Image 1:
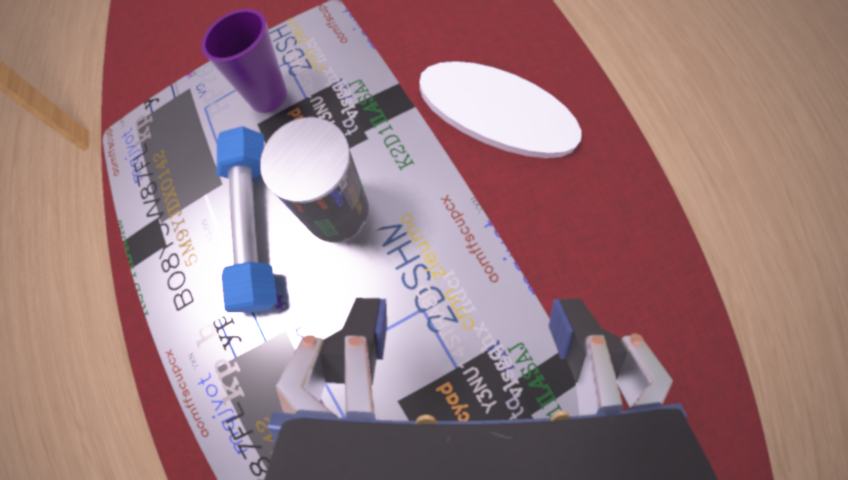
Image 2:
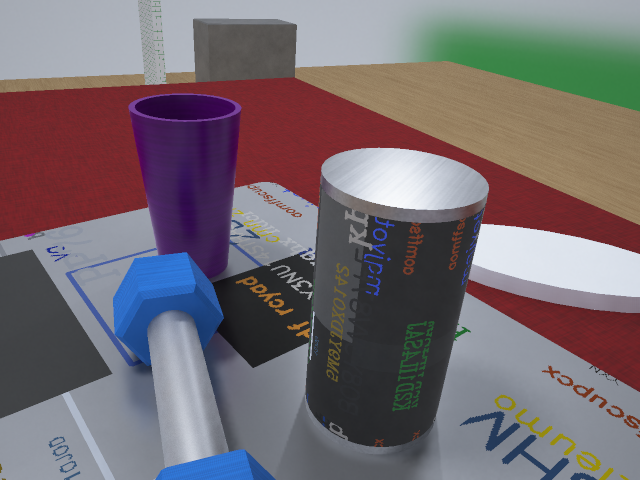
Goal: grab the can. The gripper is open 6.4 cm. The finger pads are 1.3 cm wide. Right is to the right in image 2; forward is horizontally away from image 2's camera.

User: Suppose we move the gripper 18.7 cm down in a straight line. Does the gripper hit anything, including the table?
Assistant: No.
